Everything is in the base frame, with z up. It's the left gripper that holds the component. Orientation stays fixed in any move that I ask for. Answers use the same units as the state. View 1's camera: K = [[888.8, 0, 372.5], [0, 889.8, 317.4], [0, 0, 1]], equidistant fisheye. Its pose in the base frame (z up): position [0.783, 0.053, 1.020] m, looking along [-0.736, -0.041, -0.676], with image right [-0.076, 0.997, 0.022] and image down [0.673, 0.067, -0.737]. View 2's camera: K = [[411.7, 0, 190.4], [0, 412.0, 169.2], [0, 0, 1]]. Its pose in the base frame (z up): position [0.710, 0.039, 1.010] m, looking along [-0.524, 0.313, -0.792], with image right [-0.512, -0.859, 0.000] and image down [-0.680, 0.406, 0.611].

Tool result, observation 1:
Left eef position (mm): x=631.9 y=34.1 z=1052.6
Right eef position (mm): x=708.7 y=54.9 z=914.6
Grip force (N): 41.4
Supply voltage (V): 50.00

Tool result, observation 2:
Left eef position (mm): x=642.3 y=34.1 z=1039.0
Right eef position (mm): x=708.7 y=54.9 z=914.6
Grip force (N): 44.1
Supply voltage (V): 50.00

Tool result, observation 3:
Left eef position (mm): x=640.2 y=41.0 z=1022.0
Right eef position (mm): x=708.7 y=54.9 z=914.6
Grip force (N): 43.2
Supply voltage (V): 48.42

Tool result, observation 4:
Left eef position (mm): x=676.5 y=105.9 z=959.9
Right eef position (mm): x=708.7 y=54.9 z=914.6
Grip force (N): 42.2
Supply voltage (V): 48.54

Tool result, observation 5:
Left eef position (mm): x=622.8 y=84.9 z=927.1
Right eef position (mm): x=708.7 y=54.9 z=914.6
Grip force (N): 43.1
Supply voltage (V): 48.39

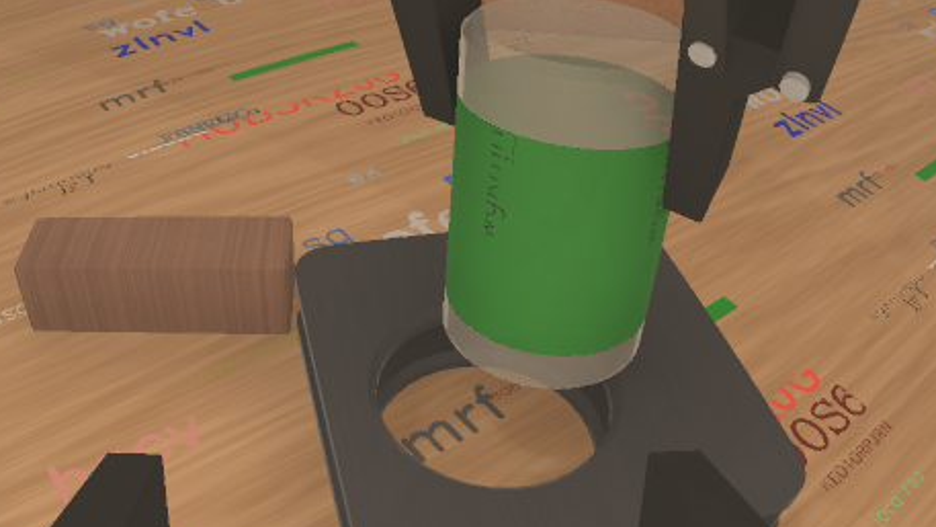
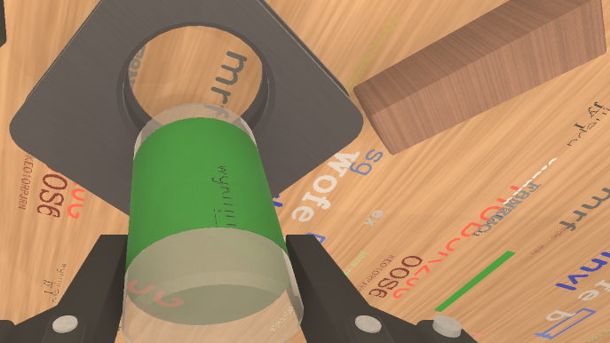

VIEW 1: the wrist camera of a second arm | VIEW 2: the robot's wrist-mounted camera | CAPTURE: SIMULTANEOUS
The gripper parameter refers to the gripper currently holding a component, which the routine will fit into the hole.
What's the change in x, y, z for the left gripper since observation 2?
x=-19.5 y=50.8 z=-111.9

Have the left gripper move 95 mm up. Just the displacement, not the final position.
x=0.0 y=0.0 z=95.0

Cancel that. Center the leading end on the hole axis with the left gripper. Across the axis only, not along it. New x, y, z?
x=640.5 y=74.1 z=927.1
